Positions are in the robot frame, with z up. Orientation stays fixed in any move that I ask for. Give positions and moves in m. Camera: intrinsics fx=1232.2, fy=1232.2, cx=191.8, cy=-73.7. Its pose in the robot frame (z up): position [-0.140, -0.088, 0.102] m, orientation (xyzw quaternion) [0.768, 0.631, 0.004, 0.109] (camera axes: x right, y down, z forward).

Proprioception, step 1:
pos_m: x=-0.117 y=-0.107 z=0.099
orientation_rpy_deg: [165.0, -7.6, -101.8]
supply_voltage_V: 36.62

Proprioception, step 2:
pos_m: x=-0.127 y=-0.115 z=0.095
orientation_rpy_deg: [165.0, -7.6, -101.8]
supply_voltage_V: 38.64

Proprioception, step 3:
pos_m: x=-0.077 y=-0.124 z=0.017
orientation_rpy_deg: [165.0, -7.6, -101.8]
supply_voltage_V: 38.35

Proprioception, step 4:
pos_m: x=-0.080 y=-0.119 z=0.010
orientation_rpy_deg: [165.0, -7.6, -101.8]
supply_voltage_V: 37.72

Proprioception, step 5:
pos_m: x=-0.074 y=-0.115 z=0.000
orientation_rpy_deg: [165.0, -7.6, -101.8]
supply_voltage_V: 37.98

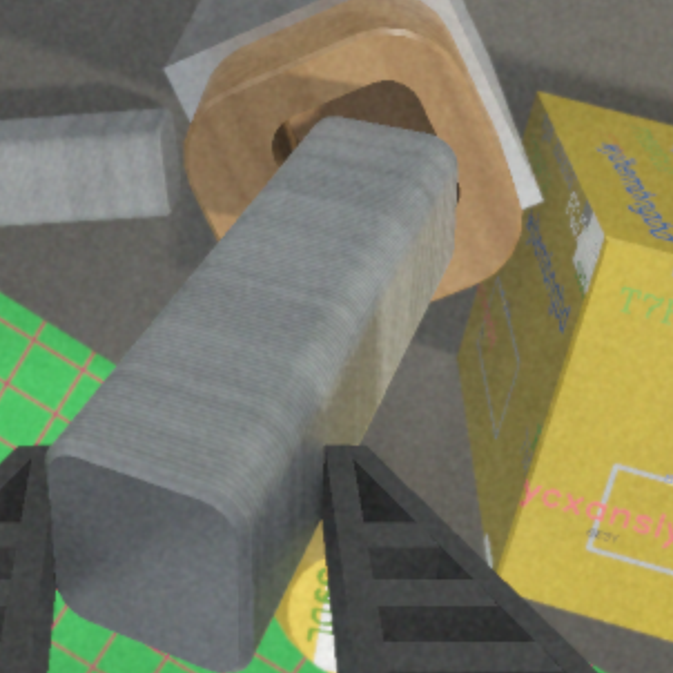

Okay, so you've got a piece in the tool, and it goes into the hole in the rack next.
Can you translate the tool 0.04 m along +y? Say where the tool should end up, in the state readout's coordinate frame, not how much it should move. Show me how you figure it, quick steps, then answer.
Now at x=-0.074 y=-0.115 z=0.000
Move by x=0.000 y=0.040 z=0.000
x: -0.074 + 0.000 = -0.074
y: -0.115 + 0.040 = -0.075
z: 0.000 + 0.000 = 0.000
=> x=-0.074 y=-0.075 z=0.000
